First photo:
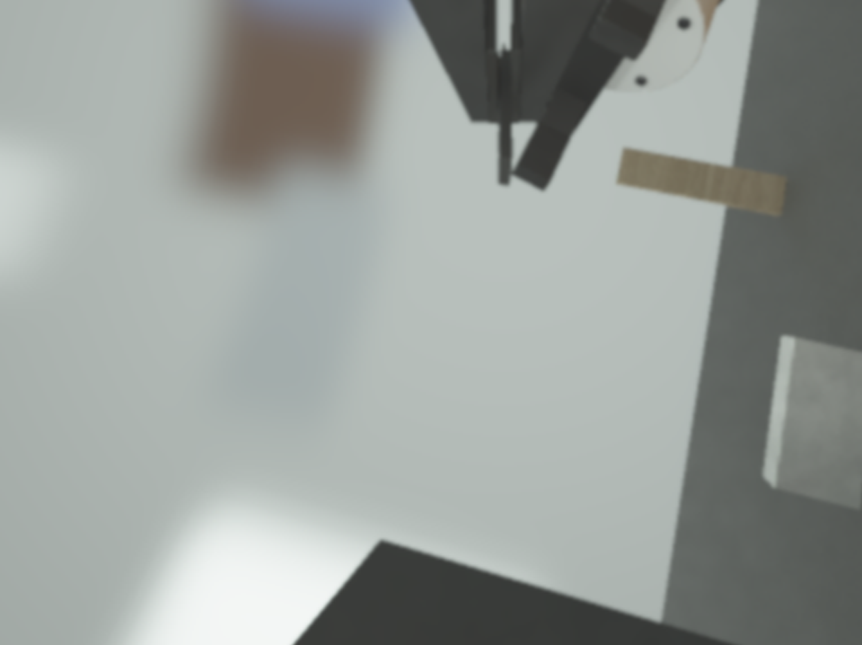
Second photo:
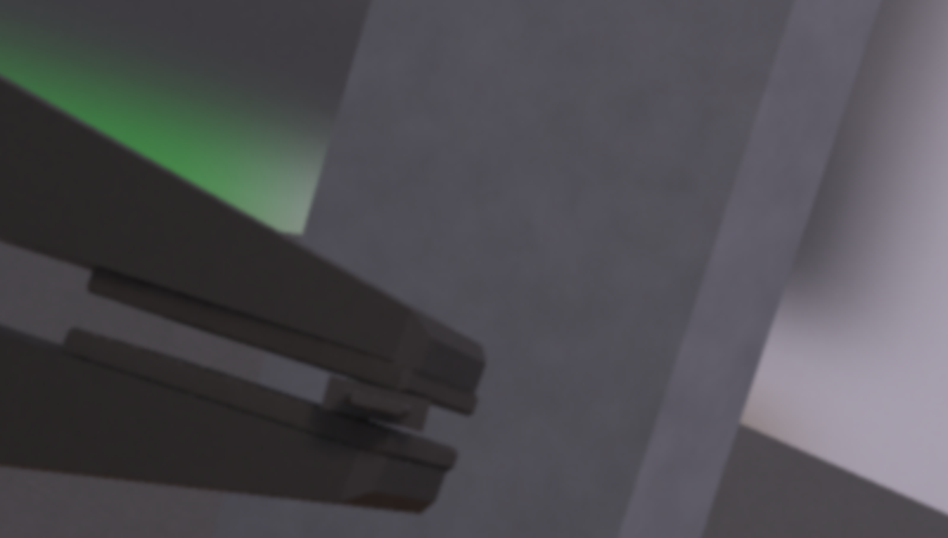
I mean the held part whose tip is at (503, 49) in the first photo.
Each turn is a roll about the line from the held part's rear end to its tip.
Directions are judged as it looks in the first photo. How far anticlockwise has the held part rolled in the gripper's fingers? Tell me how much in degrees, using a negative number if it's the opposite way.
-4
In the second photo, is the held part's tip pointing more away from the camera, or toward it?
Toward
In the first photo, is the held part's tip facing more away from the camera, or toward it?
Away
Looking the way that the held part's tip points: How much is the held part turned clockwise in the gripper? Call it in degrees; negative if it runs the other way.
+4
